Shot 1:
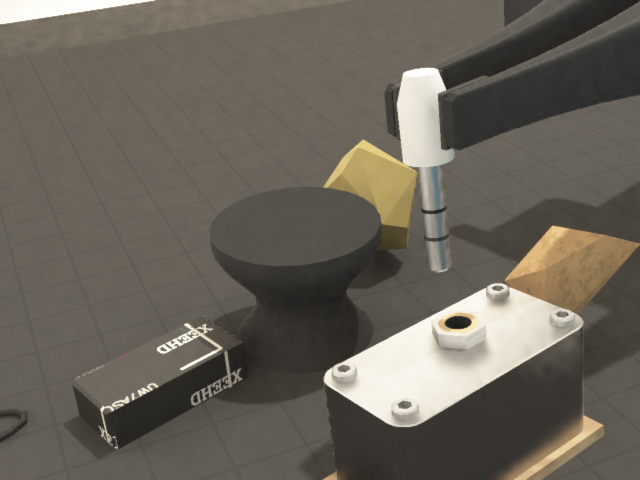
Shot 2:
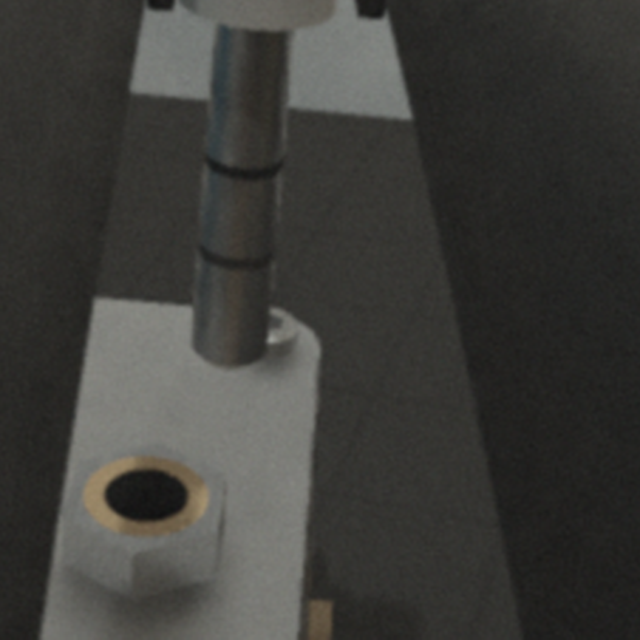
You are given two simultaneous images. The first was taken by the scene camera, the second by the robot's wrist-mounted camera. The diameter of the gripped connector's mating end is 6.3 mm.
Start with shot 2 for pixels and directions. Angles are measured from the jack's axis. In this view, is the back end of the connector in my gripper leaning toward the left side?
No

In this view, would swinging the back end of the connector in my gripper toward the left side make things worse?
No

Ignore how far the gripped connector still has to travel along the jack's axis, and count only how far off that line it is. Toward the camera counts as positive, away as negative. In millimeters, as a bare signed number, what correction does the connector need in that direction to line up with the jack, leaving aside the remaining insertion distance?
-1.4

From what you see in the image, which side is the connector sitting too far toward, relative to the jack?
The right

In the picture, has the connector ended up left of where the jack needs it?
No

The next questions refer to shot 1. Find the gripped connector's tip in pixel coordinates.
(439, 268)

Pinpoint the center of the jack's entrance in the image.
(458, 322)

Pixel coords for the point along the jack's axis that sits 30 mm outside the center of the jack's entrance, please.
(451, 217)

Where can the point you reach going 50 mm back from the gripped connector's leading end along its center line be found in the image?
(421, 79)

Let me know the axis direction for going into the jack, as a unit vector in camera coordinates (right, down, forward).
[0.11, 0.91, 0.41]

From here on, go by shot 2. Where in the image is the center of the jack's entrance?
(146, 495)

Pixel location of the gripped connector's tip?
(228, 354)

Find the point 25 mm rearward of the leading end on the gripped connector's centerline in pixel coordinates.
(251, 60)

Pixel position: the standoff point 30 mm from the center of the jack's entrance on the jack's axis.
(155, 149)

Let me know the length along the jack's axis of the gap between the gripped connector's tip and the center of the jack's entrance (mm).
13.4 mm

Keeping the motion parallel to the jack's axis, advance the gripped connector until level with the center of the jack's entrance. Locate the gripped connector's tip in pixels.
(223, 508)

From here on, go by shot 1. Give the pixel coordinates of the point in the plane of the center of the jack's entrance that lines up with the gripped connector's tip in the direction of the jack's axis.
(442, 313)

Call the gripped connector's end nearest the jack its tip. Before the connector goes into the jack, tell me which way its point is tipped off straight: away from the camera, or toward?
Toward

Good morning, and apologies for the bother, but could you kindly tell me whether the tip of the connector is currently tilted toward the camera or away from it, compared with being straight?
Toward
